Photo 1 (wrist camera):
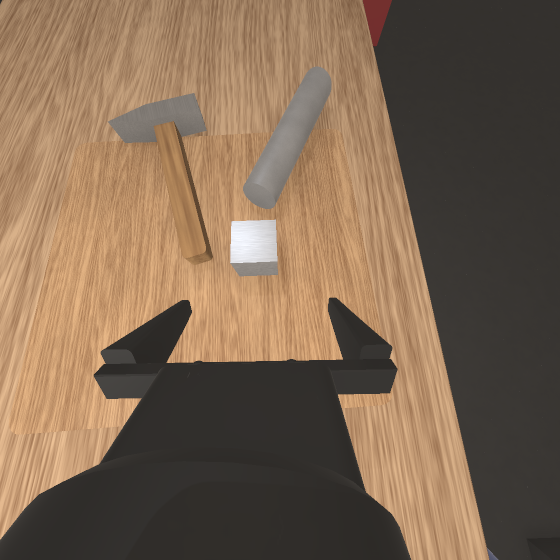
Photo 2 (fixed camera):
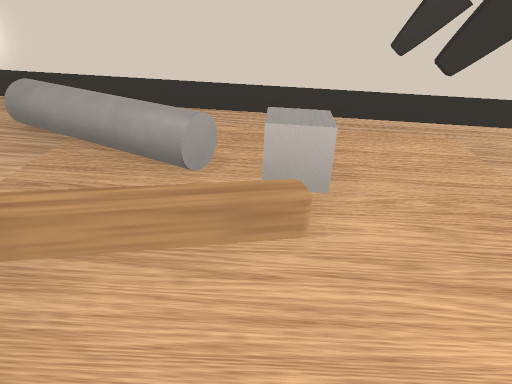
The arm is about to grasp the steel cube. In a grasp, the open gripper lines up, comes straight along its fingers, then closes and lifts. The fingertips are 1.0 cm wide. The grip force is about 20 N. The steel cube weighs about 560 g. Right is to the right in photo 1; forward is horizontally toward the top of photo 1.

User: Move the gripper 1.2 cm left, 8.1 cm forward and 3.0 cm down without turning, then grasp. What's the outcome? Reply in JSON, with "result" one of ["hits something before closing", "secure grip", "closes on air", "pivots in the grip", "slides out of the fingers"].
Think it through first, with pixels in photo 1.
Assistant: Open fingertips: [202, 221] and [301, 219]
Their height above the table: 4.8 cm
Way in: clear.
Between the pads: nothing. They close 0.4 cm short of it.
Answer: {"result": "closes on air"}

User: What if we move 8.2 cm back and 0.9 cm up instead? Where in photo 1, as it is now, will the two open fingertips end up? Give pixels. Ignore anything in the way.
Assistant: [164, 467] and [342, 463]

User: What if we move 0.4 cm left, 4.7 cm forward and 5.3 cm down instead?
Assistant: [215, 265] and [307, 263]
